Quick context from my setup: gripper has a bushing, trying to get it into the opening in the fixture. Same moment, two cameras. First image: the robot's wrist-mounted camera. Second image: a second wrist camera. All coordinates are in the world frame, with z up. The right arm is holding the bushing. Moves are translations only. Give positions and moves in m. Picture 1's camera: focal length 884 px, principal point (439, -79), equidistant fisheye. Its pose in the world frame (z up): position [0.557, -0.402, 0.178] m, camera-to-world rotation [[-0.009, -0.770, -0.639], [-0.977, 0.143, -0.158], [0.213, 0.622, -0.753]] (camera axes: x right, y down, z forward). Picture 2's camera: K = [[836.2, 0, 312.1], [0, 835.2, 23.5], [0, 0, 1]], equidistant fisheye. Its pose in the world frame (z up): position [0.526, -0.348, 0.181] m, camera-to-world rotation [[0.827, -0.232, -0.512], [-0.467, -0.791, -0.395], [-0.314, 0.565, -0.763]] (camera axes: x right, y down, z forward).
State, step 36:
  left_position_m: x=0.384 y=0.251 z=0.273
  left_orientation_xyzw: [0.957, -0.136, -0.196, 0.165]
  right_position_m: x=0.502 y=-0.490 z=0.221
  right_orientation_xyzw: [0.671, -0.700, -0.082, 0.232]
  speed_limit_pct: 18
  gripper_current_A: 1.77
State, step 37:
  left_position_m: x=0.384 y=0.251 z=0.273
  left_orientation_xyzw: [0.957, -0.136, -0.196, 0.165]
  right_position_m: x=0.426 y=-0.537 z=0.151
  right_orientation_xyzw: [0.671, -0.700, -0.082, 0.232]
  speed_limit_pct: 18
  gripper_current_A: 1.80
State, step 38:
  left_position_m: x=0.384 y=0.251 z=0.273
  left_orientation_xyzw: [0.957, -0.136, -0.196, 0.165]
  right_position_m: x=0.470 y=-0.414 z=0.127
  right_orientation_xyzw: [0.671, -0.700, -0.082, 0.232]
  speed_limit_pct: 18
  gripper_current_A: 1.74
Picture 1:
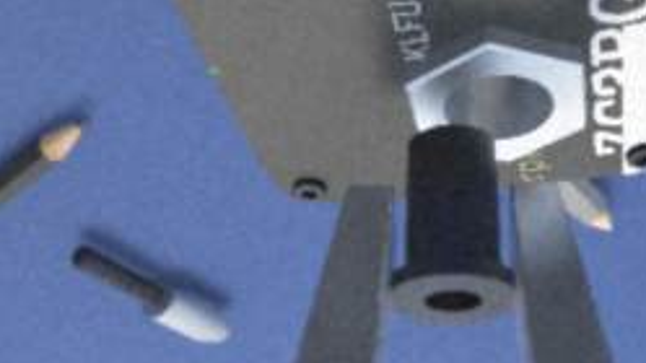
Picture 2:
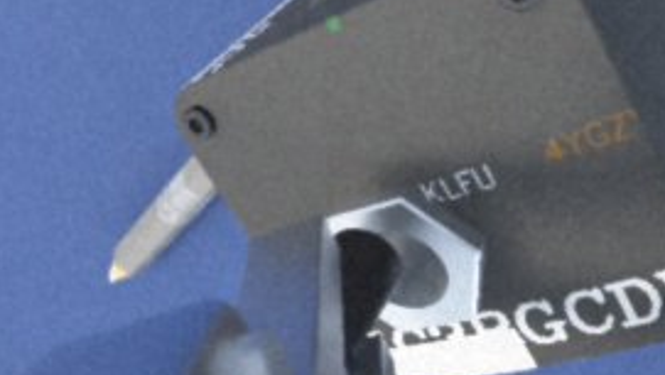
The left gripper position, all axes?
x=0.384 y=0.251 z=0.273
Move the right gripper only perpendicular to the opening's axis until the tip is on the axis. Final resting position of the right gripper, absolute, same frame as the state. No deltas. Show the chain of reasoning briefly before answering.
Now at x=0.470 y=-0.414 z=0.127
Move by x=0.001 y=-0.006 z=0.001
x: 0.470 + 0.001 = 0.471
y: -0.414 - 0.006 = -0.420
z: 0.127 + 0.001 = 0.128
Final answer: x=0.471 y=-0.420 z=0.128
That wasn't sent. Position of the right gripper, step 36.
x=0.502 y=-0.490 z=0.221
